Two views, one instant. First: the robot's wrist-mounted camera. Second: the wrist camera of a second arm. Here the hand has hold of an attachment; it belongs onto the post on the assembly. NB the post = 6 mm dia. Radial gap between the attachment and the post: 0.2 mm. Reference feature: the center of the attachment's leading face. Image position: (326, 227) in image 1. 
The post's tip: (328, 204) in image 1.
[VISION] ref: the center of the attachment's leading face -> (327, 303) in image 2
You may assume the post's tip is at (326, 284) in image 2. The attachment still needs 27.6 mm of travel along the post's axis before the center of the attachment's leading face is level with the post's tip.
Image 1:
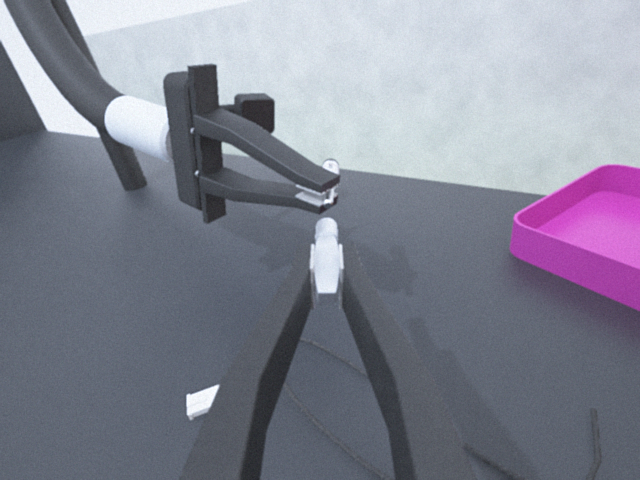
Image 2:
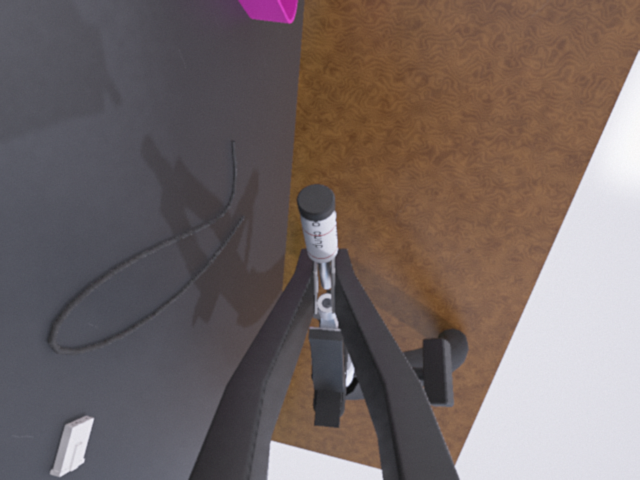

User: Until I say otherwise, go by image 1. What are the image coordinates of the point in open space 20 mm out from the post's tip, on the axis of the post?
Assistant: (327, 219)
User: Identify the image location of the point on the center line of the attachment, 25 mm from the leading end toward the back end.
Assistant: (326, 250)
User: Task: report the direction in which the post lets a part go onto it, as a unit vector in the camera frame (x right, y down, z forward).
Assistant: [0.04, -0.49, 0.87]
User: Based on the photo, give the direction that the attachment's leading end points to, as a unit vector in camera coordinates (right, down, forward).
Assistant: [0.00, -0.50, 0.87]
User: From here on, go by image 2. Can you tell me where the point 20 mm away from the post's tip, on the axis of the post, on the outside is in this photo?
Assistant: (328, 298)
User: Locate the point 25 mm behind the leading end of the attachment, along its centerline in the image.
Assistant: (328, 315)
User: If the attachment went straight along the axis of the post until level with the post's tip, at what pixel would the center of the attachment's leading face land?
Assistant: (324, 284)
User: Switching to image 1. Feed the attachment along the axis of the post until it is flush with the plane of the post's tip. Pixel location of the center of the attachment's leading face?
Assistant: (328, 206)
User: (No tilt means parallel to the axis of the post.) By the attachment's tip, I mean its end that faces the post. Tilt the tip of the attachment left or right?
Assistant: Right
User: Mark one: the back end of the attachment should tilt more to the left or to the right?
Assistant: left
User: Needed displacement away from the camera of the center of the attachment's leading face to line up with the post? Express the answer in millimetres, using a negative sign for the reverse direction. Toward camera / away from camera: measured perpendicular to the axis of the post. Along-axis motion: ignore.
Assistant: -1.3
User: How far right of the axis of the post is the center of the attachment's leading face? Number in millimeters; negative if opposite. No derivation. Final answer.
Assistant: 0.1
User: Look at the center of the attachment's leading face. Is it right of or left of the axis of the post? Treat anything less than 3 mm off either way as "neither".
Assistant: neither
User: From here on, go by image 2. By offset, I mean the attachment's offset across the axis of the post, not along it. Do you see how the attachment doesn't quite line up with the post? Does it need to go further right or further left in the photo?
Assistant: It needs to go further right.
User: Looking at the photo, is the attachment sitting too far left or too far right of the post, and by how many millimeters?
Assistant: Too far left, 1.2 mm
